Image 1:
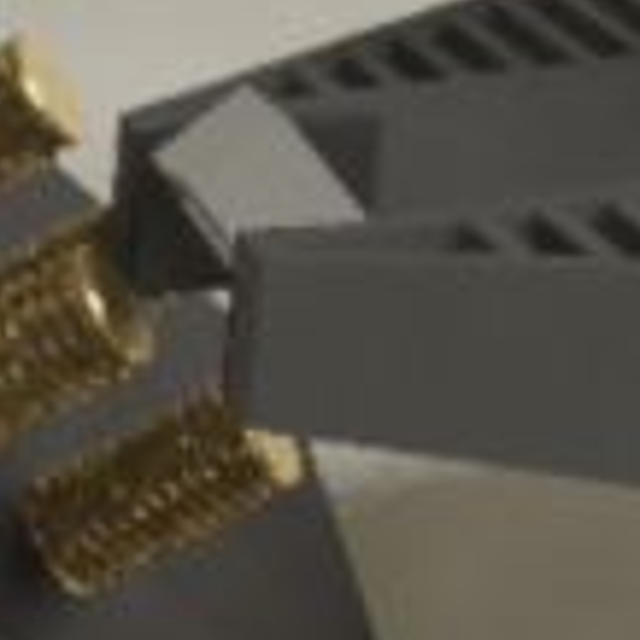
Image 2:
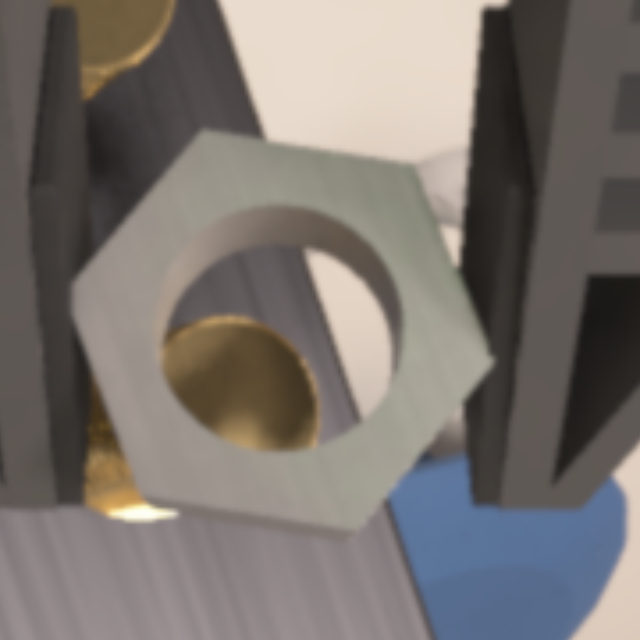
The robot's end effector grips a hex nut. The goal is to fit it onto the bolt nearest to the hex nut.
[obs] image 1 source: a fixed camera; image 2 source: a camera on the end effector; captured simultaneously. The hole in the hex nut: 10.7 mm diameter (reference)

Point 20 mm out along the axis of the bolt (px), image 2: [400, 380]
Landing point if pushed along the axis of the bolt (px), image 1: [132, 312]
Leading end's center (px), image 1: [230, 258]
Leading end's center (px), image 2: [276, 356]
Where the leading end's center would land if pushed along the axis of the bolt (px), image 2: [217, 371]
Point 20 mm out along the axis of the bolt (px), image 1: [360, 167]
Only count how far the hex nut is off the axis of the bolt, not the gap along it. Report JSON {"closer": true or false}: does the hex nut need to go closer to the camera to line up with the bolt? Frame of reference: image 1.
{"closer": true}
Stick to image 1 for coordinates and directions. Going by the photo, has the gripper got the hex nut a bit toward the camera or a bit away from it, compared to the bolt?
A bit away from the camera, 1.8 mm.
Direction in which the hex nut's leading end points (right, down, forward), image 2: [0.01, 0.15, 0.99]
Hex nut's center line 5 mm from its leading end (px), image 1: [286, 215]
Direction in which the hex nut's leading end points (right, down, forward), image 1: [-0.79, 0.60, -0.10]
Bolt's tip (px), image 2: [233, 411]
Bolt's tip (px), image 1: [118, 301]
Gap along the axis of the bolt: 8.2 mm
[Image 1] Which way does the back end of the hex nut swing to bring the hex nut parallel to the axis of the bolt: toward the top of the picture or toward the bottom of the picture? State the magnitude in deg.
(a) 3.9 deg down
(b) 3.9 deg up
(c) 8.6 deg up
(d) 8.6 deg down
d
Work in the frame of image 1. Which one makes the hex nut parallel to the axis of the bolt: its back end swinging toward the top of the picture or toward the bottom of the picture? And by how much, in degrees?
Down, 8.6 deg
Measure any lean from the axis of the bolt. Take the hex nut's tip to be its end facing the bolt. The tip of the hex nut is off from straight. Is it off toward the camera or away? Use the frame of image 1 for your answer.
toward
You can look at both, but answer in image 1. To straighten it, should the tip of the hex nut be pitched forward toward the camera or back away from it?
The tip should be pitched back away from the camera.
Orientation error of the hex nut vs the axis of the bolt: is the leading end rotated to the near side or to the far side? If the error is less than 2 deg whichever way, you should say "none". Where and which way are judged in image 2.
Far side
